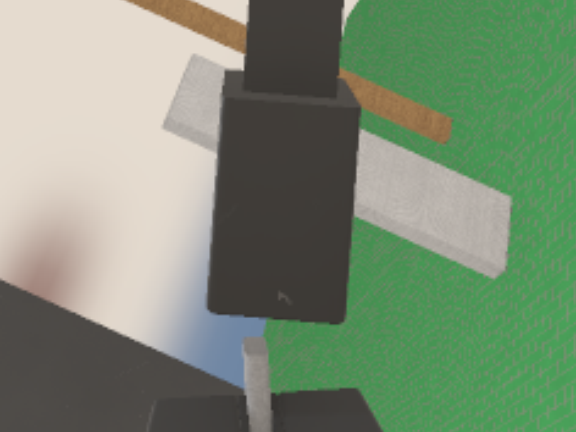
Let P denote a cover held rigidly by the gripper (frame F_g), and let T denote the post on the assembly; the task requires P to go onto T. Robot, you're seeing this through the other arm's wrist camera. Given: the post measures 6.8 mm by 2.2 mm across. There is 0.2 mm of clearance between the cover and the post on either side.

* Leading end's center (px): [273, 285]
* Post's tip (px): [255, 345]
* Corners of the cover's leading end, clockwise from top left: [212, 250], [330, 260], [346, 326], [205, 314]
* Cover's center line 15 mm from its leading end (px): [285, 123]
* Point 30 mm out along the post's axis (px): [239, 37]
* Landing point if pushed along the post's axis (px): [277, 364]
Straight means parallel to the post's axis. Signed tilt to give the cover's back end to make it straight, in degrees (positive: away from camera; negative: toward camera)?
+8°
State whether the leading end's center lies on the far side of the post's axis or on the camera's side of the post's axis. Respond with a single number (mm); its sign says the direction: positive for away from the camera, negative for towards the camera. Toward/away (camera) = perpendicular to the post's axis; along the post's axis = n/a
-6.5
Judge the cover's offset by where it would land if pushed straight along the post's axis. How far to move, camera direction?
6.5 mm away from the camera.
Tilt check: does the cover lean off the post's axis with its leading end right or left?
Left
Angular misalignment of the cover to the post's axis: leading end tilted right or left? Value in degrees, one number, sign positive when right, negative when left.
-7
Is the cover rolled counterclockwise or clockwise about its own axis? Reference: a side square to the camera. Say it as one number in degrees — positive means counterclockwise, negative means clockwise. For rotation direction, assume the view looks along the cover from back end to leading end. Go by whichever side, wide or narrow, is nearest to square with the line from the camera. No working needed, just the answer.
+3
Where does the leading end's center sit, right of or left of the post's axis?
Right
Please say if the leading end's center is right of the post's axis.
Yes
